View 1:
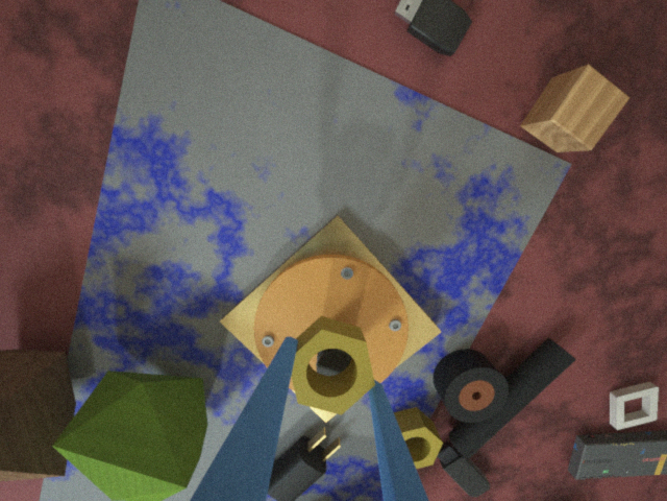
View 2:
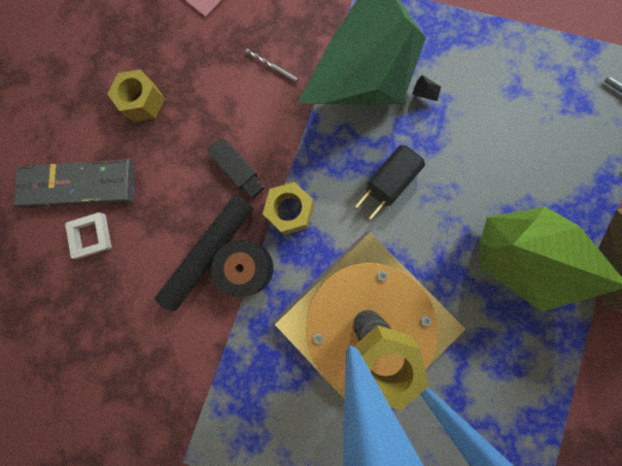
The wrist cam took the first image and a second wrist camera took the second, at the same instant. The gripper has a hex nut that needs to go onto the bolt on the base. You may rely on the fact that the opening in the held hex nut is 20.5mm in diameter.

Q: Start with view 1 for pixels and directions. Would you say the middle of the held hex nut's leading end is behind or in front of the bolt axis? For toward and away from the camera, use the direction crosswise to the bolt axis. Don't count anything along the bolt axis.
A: In front
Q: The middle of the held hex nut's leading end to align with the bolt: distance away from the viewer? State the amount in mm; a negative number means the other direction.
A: 9.6
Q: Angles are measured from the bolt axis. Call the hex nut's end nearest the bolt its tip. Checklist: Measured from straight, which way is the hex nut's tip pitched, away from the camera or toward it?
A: The tip is pitched 6° away from the camera.
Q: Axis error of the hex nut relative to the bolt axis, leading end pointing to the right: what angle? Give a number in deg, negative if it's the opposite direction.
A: -3
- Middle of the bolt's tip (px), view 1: (336, 369)
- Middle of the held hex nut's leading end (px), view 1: (329, 354)
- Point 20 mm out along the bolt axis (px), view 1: (337, 398)
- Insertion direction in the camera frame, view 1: [-0.01, -0.21, 0.98]
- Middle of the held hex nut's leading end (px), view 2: (385, 357)
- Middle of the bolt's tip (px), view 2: (377, 338)
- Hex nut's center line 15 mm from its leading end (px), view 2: (391, 372)
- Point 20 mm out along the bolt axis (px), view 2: (386, 350)
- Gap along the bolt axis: 2.8 mm
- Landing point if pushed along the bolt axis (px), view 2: (384, 355)
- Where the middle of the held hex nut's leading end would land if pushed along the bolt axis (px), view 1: (329, 350)
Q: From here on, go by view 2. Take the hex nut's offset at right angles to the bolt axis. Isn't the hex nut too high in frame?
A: No
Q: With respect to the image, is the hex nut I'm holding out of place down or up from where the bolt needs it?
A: down
